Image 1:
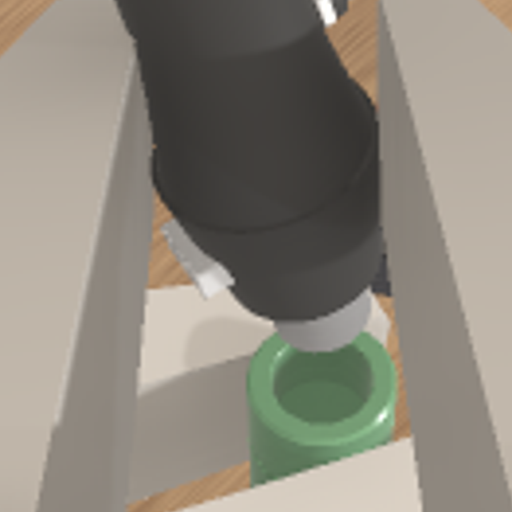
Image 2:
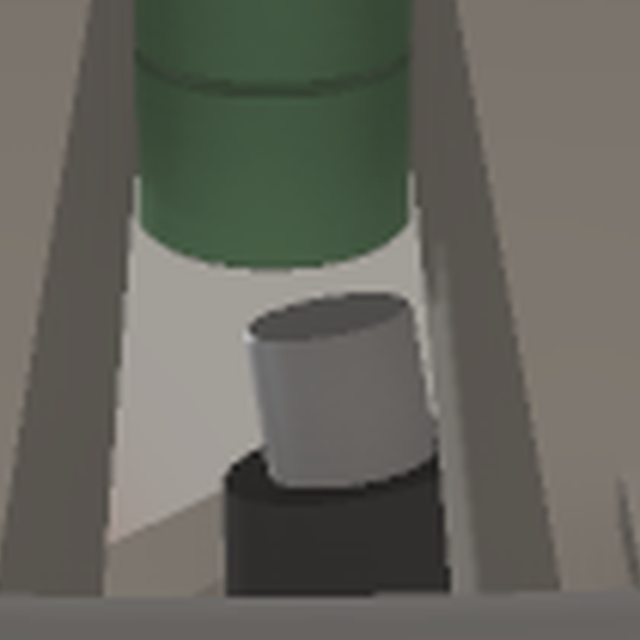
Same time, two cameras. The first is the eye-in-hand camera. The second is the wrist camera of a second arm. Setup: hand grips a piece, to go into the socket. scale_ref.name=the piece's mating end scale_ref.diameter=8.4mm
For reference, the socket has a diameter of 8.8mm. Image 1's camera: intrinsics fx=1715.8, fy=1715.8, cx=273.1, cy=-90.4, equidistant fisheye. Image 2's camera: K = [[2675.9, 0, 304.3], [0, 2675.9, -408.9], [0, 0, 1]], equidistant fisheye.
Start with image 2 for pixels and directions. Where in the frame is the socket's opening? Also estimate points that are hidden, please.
(274, 219)
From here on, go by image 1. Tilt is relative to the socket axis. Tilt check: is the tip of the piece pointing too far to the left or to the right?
right
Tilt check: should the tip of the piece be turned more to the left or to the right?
left
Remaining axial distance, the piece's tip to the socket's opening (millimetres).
6 mm
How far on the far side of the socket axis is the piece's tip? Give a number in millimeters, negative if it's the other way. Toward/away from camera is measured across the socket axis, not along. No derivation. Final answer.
3
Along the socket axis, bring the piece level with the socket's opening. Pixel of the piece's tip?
(323, 351)
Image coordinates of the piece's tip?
(323, 314)
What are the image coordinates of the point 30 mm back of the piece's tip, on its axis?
(235, 64)
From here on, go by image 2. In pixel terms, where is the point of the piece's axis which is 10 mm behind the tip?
(361, 505)
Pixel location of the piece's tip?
(327, 316)
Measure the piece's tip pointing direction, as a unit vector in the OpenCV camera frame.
[-0.17, -0.99, 0.01]
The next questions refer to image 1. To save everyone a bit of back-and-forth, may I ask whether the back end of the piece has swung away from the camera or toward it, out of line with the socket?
Away
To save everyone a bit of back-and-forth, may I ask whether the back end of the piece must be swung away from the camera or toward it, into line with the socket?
Toward
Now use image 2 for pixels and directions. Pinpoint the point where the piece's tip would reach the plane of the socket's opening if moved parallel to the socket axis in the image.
(327, 208)
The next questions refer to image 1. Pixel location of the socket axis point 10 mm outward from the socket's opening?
(323, 314)
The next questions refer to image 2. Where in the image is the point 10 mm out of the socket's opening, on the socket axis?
(275, 406)
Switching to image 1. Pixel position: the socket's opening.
(321, 378)
